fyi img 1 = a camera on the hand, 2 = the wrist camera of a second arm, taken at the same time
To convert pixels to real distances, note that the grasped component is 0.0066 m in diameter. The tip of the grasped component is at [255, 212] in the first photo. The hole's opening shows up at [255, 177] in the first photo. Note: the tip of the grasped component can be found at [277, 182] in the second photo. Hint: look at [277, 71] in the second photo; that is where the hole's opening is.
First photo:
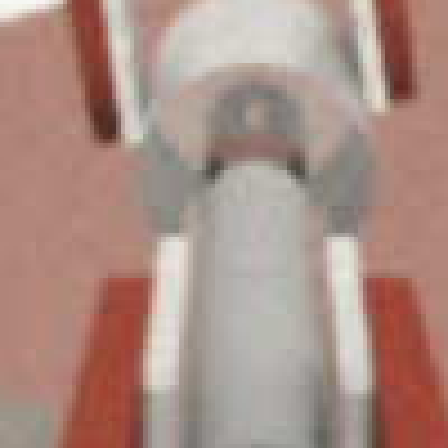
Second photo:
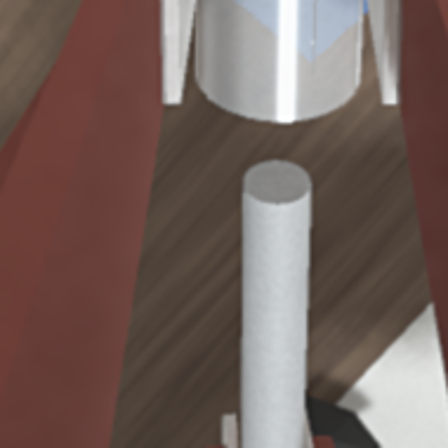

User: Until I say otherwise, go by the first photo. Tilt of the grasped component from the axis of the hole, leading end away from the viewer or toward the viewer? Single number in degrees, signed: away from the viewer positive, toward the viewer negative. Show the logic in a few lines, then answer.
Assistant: Leading end at [255, 212]
30 mm back along its center line: [257, 385]
If it were straight, that would be at [255, 385]
The difference has a component of 0.3 px toward the viewer
At about 18.65 px/mm, that's 0.3 / 18.65 = 0.0 mm
Its rear end leans asin(0.0 / 30) = 0° that way
So: 0

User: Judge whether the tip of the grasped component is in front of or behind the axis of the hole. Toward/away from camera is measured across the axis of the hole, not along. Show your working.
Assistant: The first photo: leading end at [255, 212], hole at [255, 177]
The second photo: leading end at [277, 182], hole at [277, 71]
Let g be the gap along the axis, d the offset away from the first photo's camera, and s the offset to the right in the first photo
s ≈ 0.0 mm
In the first photo it looks 2.2 mm out along the axis: 0.28 g + 0.96 d = 2.2
In the second photo it looks 10.6 mm out along the axis: 0.83 g - 0.55 d - 0.09 s = 10.6
Solving: g = 12.0 mm, d = -1.2 mm
So: in front
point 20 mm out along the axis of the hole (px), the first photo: [255, 272]
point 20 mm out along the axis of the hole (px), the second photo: [273, 239]
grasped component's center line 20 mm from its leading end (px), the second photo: [274, 341]
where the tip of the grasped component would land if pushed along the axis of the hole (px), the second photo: [279, 78]
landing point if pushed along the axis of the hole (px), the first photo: [255, 160]
